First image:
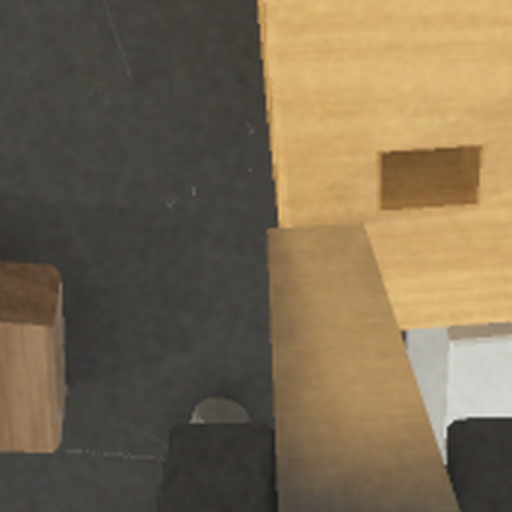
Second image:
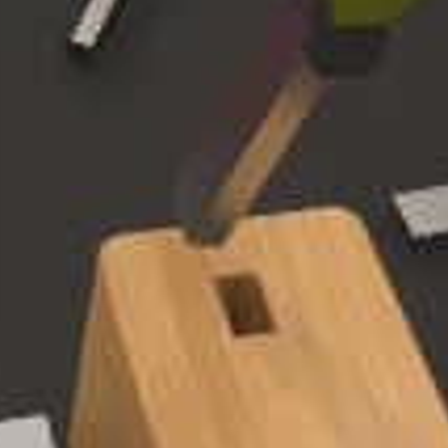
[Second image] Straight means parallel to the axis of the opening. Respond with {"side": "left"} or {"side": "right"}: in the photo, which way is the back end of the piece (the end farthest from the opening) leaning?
{"side": "right"}
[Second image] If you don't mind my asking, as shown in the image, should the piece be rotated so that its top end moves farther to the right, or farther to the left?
Its top end should move 14° farther to the left.
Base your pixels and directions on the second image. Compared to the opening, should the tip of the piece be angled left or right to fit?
Right.
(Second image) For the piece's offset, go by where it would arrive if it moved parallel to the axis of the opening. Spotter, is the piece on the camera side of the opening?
No
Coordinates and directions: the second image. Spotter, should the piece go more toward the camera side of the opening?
Yes
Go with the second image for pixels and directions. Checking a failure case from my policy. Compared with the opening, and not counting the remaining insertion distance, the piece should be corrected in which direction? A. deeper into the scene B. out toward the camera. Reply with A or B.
B
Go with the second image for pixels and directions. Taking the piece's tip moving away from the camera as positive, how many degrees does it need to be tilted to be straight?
9°
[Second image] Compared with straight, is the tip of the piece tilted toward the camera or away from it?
The tip is tilted 9° toward the camera.
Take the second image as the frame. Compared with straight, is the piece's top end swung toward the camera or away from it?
The top end is swung away from the camera.
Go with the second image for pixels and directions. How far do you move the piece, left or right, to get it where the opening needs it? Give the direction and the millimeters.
11 mm right
